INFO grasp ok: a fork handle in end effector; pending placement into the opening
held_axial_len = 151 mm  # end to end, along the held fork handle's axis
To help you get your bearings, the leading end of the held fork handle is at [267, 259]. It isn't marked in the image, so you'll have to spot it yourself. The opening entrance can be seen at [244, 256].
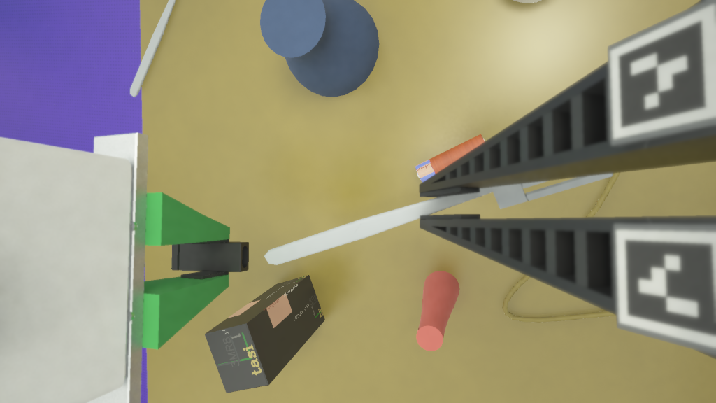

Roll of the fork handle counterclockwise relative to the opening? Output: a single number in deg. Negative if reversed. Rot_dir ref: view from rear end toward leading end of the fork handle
27

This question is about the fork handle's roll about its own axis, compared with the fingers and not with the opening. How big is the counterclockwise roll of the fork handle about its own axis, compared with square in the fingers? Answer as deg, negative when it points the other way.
29

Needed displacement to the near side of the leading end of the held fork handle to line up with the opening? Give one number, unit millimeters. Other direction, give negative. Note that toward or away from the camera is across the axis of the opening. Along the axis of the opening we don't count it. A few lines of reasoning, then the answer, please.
Leading end at [267, 259], opening at [244, 256]
Gap along the axis ≈ 17.7 mm
Pushed straight in, it lands at [235, 258]
Its miss has a component of 9.6 px to the near side
Scale that way ≈ 0.95 px/mm
Offset = 9.6 / 0.95 = 10.1 mm
Final answer: -10.1

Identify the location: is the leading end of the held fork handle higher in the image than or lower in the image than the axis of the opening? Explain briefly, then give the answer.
Leading end at [267, 259], opening at [244, 256]
Gap along the axis ≈ 17.7 mm
Pushed straight in, it lands at [235, 258]
Its miss has a component of 2.0 px toward the bottom of the picture
Scale that way ≈ 1.94 px/mm
Offset = 2.0 / 1.94 = 1.0 mm
Final answer: lower

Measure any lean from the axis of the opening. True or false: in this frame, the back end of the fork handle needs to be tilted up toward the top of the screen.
False

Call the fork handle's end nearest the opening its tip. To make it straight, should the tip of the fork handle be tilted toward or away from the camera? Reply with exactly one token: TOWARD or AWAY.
TOWARD

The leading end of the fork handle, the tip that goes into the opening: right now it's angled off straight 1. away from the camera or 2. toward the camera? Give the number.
1

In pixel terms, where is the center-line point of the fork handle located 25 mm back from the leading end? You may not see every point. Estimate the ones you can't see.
[306, 246]

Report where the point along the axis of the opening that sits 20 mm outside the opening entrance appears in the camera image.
[279, 257]

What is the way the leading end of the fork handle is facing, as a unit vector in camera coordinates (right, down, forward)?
[-0.85, 0.30, 0.44]
